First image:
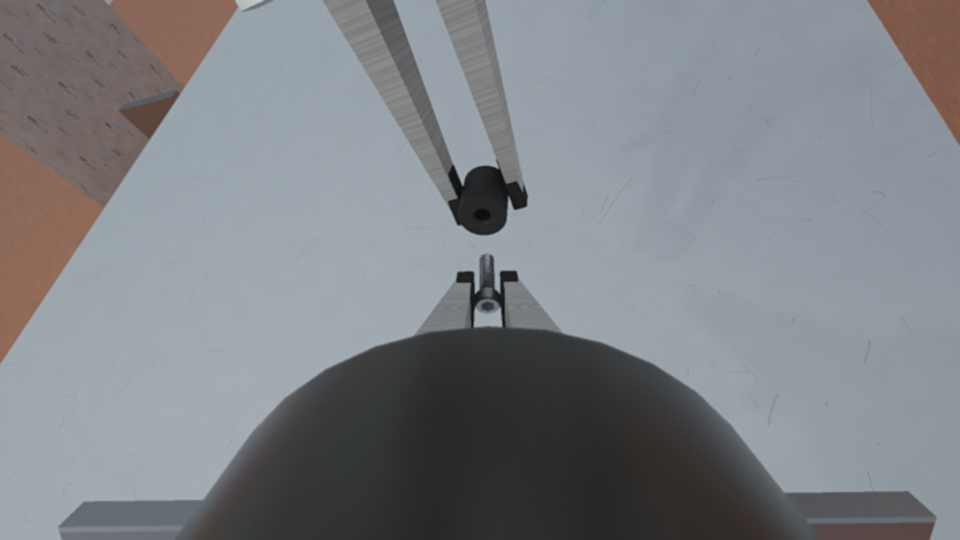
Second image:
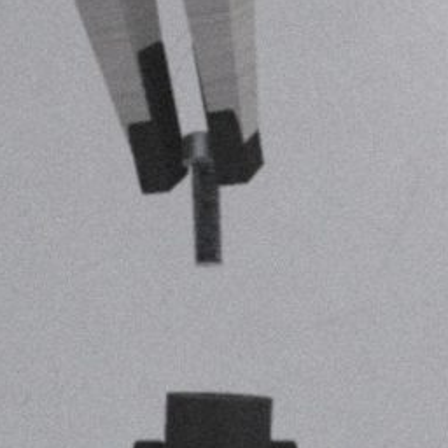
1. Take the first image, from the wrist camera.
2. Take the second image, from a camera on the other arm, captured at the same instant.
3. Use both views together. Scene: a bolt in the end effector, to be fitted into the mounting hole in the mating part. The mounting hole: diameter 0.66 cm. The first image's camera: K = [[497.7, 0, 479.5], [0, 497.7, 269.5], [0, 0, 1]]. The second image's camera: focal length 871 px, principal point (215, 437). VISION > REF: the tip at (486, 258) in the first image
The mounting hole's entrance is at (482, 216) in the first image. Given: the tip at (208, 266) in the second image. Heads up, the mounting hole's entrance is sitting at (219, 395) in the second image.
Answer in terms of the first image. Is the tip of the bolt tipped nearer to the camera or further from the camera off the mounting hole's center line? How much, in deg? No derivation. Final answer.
0°

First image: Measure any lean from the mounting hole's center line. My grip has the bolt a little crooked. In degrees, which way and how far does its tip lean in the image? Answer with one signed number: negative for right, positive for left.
5°

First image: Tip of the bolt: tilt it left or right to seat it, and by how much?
Right by 5°

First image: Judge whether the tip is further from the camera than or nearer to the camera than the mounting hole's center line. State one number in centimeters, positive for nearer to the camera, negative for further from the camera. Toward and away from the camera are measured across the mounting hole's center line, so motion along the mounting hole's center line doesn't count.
-0.01

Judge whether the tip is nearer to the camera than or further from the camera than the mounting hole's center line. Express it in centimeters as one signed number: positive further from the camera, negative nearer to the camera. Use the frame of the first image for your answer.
+0.01

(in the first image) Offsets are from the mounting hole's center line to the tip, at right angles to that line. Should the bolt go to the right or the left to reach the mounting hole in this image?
The left

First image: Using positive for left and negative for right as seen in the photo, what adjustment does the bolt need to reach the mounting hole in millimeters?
+3.8 mm
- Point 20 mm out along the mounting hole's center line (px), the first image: (478, 248)
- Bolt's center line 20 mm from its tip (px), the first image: (487, 296)
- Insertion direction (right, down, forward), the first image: [0.09, -0.70, 0.71]
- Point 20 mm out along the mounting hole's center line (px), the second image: (224, 293)
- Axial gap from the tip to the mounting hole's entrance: 2.52 cm
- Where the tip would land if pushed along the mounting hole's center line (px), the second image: (202, 394)
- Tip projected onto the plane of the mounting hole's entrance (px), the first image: (491, 218)

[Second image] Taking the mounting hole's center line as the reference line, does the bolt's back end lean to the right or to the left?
Left

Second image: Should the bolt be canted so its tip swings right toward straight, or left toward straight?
Left
